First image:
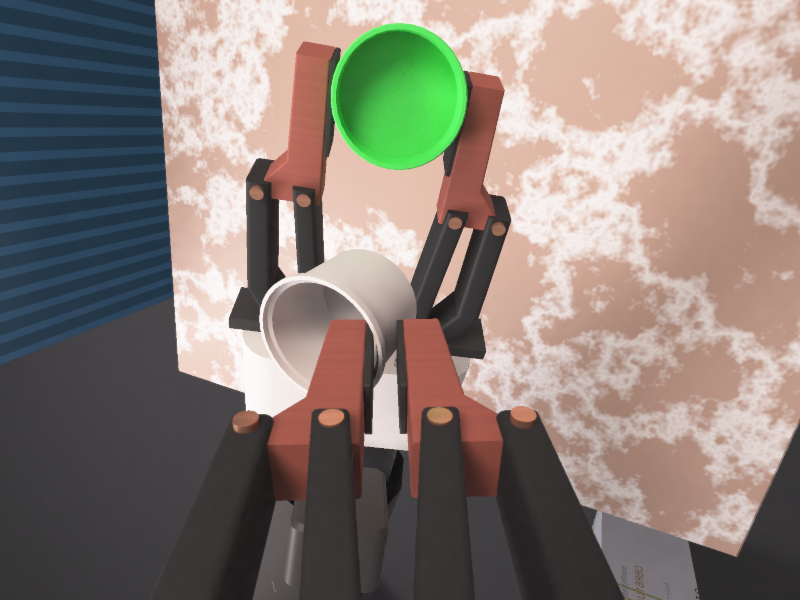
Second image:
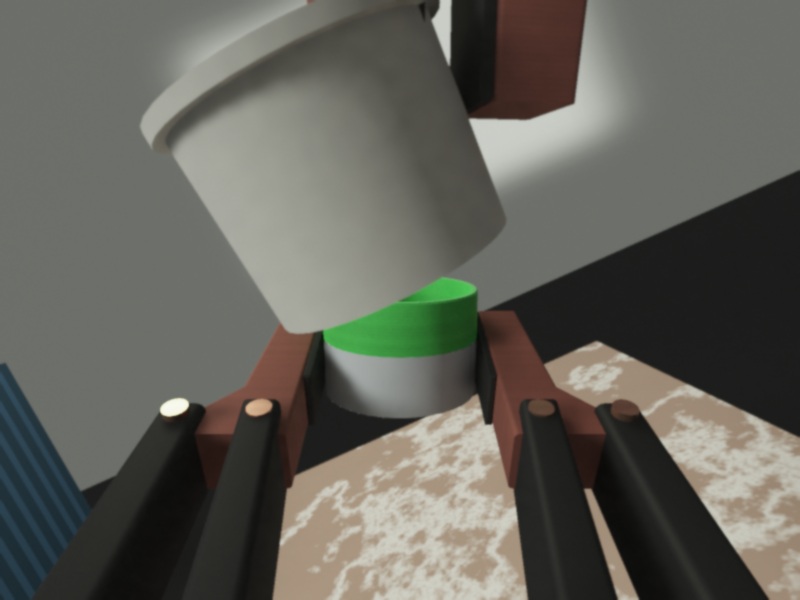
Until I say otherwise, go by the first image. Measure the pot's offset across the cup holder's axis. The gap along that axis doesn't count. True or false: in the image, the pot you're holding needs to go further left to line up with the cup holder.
False

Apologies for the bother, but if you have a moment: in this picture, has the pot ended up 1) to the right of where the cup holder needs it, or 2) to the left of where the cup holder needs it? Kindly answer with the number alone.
2

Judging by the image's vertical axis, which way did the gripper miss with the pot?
Down

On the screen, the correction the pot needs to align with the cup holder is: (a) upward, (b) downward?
(a) upward

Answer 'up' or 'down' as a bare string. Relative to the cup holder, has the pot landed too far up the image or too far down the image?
down

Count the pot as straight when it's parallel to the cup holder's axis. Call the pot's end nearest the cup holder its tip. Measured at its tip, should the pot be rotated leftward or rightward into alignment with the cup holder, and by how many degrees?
Leftward, 26.5°

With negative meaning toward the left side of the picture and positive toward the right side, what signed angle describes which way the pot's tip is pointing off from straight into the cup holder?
+26.5°
